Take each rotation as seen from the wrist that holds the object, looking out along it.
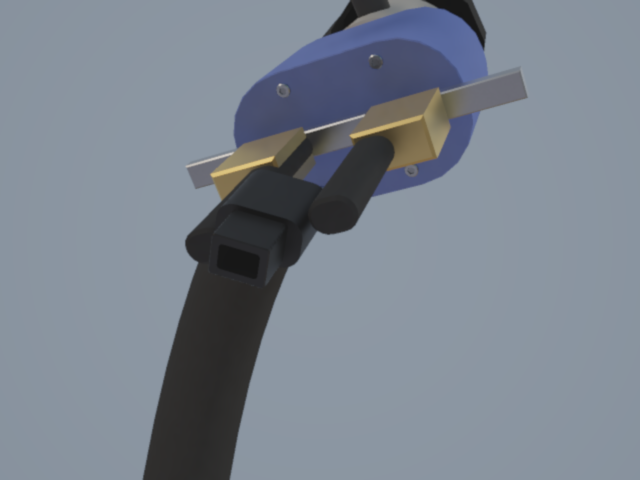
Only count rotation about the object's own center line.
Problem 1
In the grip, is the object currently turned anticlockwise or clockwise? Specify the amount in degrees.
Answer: 30.5 degrees anticlockwise
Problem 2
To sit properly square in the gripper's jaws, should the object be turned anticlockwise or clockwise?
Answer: clockwise
